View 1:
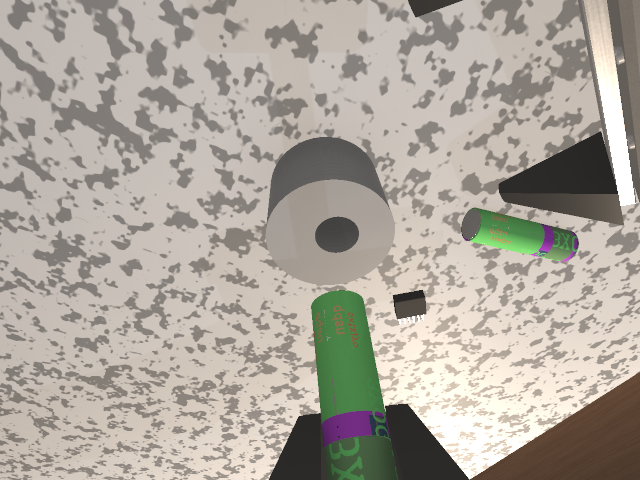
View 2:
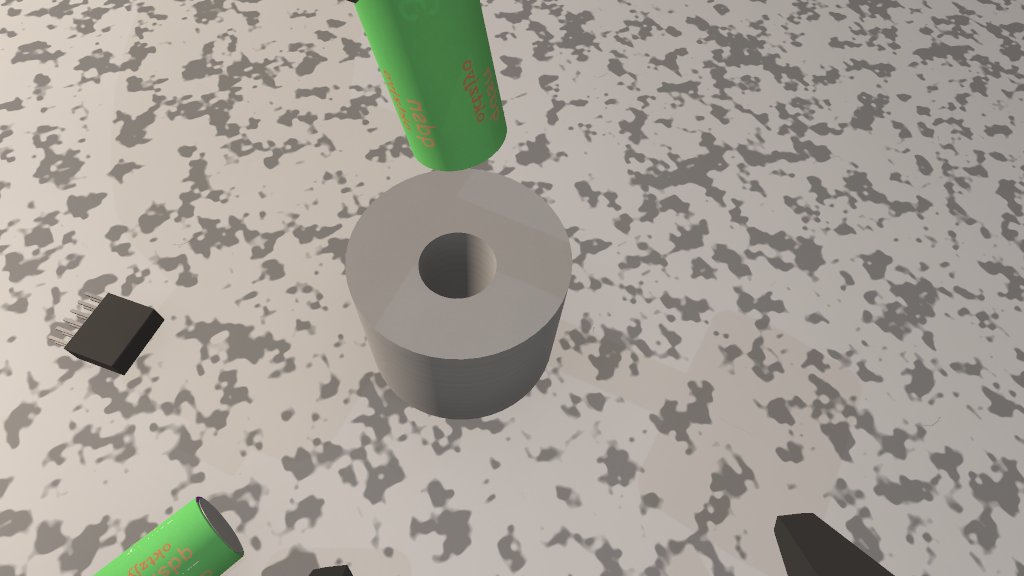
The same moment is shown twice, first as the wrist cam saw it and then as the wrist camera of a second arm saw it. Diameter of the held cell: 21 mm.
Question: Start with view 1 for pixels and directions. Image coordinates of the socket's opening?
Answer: [337, 235]

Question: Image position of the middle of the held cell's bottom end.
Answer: [337, 304]

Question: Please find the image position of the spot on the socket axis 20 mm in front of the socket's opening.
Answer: [340, 261]

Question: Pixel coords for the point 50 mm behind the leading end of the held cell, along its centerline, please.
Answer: [356, 441]

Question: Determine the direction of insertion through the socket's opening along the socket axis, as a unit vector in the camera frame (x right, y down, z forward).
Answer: [-0.05, -0.59, 0.80]

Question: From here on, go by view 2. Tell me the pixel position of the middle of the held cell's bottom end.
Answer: [459, 137]

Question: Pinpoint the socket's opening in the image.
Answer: [457, 264]

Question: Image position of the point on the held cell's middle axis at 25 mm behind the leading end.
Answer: [427, 32]

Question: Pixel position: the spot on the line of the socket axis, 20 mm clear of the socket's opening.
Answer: [455, 221]

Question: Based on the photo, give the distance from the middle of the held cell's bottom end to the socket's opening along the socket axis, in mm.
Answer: 45.9 mm

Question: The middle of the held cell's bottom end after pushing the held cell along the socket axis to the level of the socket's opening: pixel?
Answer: [463, 253]

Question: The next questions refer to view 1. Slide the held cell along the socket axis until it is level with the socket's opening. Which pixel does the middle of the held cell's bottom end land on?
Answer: [329, 236]

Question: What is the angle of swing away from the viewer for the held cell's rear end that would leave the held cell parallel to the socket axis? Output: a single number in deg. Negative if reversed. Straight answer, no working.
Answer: -13

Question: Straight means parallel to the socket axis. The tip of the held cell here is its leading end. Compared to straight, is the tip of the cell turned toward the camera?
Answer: Yes

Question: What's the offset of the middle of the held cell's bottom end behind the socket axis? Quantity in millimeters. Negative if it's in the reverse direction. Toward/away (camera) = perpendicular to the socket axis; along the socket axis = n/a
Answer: 0.2

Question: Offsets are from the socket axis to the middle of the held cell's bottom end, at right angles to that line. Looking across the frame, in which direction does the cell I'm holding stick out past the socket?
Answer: To the left.

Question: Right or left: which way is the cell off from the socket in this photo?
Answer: It's off to the left.

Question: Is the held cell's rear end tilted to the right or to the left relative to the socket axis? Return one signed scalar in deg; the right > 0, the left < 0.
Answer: 1

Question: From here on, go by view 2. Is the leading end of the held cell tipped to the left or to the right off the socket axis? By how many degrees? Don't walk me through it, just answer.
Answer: right, 12 degrees

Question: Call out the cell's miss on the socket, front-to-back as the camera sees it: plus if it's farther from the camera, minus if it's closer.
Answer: +3.5 mm

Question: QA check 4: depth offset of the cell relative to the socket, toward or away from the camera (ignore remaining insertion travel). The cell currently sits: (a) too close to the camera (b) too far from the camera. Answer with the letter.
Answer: b
